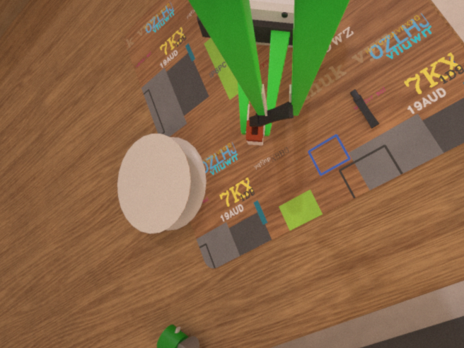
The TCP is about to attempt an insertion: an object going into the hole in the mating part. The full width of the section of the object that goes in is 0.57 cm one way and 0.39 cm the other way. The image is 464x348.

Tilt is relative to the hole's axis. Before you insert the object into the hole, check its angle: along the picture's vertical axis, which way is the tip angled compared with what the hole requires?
Up
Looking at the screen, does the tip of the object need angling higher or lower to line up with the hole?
Lower
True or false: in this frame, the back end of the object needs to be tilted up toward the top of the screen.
True
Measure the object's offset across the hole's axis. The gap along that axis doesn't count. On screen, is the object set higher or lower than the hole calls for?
lower
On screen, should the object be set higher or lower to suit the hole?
higher
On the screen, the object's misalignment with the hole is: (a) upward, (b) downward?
(b) downward
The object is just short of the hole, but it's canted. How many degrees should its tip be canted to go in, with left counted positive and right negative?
-32°
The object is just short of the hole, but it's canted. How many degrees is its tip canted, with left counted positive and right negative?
+32°
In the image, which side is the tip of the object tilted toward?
Left
